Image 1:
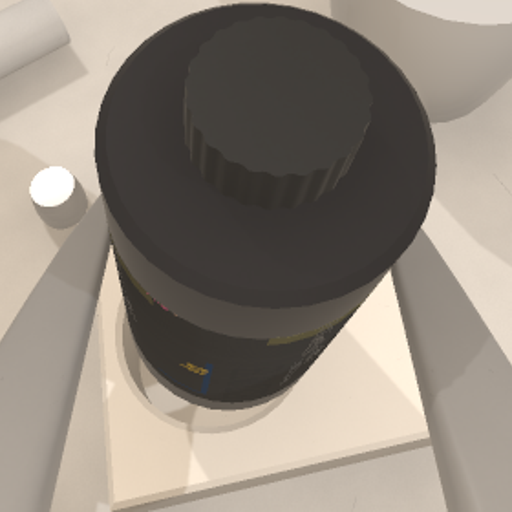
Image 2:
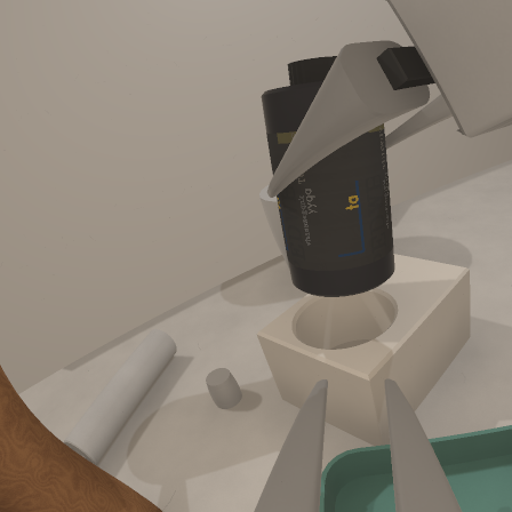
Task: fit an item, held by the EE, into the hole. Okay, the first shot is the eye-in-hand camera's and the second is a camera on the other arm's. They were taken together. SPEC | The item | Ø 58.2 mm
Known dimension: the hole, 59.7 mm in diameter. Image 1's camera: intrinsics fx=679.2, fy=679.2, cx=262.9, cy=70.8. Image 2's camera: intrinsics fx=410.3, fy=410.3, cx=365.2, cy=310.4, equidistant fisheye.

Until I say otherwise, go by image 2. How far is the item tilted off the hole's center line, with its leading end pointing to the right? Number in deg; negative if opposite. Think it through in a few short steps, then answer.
Leading end at [343, 274]
50 mm back along its center line: [332, 187]
If it were straight, that would be at [325, 189]
The difference has a component of 7.0 px to the right
At about 1.95 px/mm, that's 7.0 / 1.95 = 3.6 mm
Its top leans asin(3.6 / 50) = 4° that way, so its leading end points to the left
Answer: -4
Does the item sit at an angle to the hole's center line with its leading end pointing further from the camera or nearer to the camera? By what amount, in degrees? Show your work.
If it were straight, the item would be seen about 62° from end-on
It's seen about 65° from end-on
Its top leans 65 - 62 = 3° further from the camera, so its leading end points nearer to the camera
Answer: nearer, 3 degrees
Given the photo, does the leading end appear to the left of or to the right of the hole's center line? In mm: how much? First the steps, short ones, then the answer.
Leading end at [343, 274], hole at [344, 314]
Gap along the axis ≈ 24.7 mm
Pushed straight in, it lands at [351, 310]
Its miss has a component of 7.7 px to the right
Scale that way ≈ 1.69 px/mm
Offset = 7.7 / 1.69 = 4.6 mm
Answer: right, 4.6 mm
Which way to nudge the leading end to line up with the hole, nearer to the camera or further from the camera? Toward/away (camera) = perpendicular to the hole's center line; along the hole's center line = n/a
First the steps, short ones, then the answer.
Image 2: leading end at [343, 274], hole at [344, 314]
Image 1: leading end at [229, 302], hole at [213, 323]
Let g be the gap along the axis, d the offset away from image 2's camera, and s the offset to the right in image 2
s ≈ 4.5 mm
In image 2 it looks 22.3 mm out along the axis: 0.83 g + 0.55 d - 0.01 s = 22.3
In image 1 it looks 5.4 mm across the axis (right is positive): 0.72 d + 0.69 s = 5.4
Solving: g = 24.8 mm, d = 3.2 mm
Answer: nearer
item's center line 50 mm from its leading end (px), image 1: [243, 242]
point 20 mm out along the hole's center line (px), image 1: [211, 306]
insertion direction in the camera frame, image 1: [-0.02, 0.56, 0.83]
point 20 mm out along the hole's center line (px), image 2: [337, 285]
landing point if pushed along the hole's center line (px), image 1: [230, 322]
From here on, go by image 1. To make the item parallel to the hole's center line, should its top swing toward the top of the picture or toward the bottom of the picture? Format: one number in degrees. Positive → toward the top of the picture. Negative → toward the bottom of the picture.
0
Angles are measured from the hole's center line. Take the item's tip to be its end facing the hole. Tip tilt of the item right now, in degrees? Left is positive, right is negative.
+5°
